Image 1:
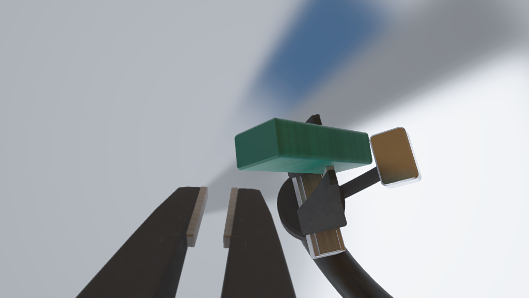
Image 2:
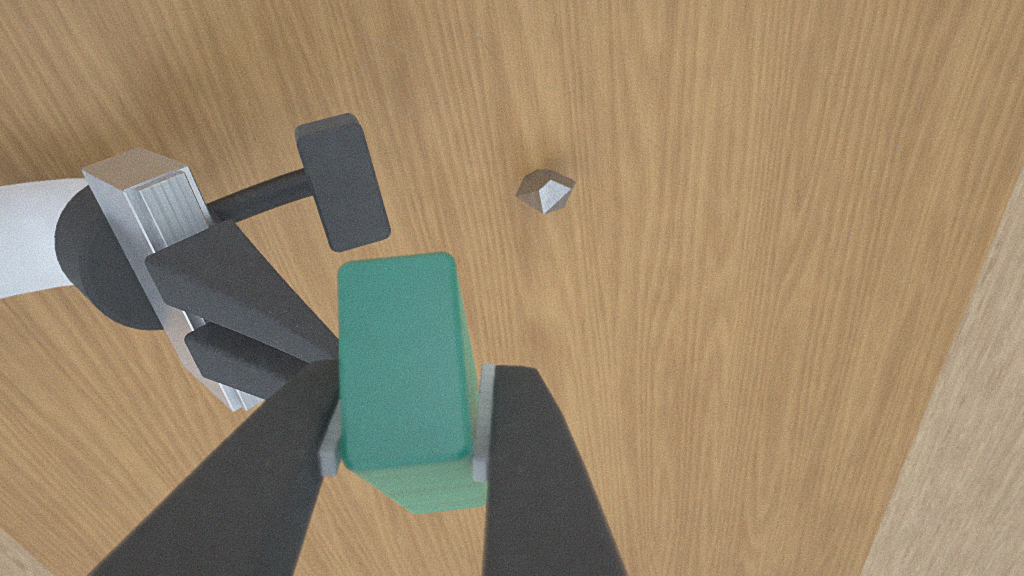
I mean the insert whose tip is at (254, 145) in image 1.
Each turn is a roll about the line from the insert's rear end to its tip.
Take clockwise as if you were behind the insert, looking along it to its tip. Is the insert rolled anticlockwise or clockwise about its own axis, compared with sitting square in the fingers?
anticlockwise
